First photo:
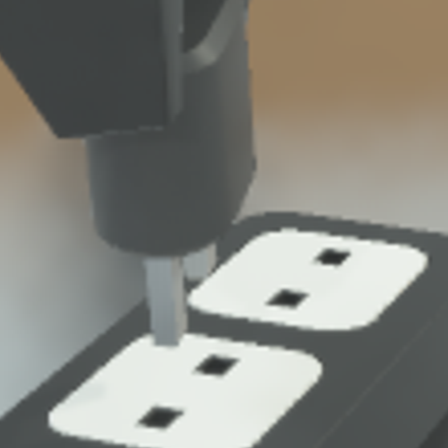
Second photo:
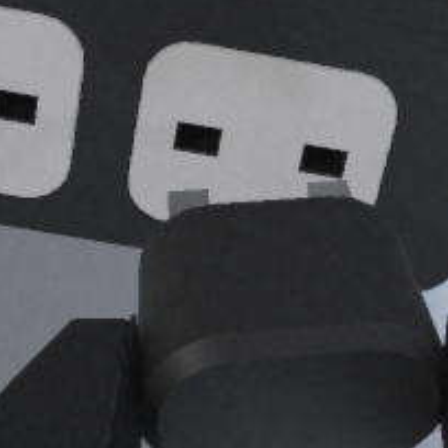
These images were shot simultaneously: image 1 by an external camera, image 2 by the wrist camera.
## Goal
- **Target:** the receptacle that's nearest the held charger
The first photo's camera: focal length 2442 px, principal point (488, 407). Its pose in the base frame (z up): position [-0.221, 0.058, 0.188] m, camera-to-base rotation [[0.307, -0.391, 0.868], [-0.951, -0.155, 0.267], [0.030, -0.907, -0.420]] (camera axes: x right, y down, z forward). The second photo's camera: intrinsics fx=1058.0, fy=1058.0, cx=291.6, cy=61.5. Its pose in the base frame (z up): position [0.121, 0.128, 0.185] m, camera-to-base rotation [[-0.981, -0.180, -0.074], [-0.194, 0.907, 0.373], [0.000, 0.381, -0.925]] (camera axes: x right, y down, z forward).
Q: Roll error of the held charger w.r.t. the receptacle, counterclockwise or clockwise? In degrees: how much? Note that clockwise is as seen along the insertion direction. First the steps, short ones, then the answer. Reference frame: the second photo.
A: Across its tip, its midline runs from (168, 200) to (345, 189)
Matched to the receptacle, that would run from (169, 185) to (343, 204)
So it's rolled about 11° counterclockwise
Final answer: 11 degrees counterclockwise

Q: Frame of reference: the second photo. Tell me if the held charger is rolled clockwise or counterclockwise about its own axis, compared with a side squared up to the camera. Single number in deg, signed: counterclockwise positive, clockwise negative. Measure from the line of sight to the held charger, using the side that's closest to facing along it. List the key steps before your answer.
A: Across its tip, its midline runs from (168, 200) to (345, 189)
Square to the camera, that would run from (169, 212) to (344, 177)
So it's rolled about 9° clockwise
Final answer: -9

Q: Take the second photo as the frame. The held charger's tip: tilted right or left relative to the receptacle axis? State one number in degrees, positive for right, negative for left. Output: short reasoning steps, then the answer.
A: Tip at (257, 195)
30 mm back along its center line: (280, 311)
If it were straight, that would be at (250, 307)
The difference has a component of 29.8 px right
At about 7.52 px/mm, that's 29.8 / 7.52 = 4.0 mm
Its back end leans asin(4.0 / 30) = 8° that way, so its tip points left
Final answer: -8

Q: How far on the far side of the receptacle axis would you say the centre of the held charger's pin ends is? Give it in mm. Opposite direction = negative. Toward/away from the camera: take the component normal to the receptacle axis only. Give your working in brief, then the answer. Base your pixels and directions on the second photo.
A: The second photo: tip at (257, 195), receptacle at (260, 150)
The first photo: tip at (186, 304), receptacle at (188, 390)
Let g be the gap along the axis, d the offset away from the second photo's camera, and s the offset to the right in the second photo
s ≈ -0.1 mm
In the second photo it looks 7.1 mm out along the axis: 0.46 g + 0.89 d = 7.1
In the first photo it looks 13.9 mm out along the axis: 0.91 g + 0.12 d - 0.4 s = 13.9
Solving: g = 15.2 mm, d = 0.1 mm
Final answer: +0.1
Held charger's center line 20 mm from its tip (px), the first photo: (176, 192)
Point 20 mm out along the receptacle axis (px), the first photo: (186, 276)
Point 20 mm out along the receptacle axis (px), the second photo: (257, 209)
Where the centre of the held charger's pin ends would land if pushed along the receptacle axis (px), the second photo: (260, 150)
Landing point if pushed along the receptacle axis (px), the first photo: (188, 390)

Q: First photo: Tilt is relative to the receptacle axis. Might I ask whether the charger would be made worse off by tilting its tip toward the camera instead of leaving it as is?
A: No

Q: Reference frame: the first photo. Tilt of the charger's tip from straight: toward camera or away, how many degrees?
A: Away, 7°
